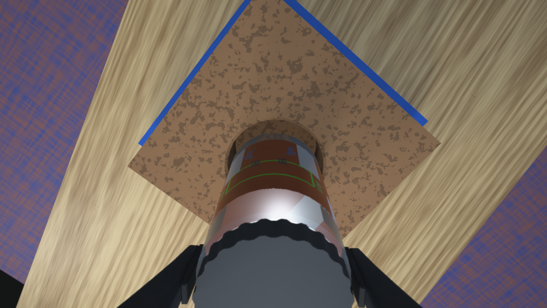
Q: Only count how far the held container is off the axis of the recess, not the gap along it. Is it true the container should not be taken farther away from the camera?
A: Yes
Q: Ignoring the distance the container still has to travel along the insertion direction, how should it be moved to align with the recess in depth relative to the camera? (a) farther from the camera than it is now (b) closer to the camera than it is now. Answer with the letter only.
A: b
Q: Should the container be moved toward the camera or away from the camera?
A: toward the camera
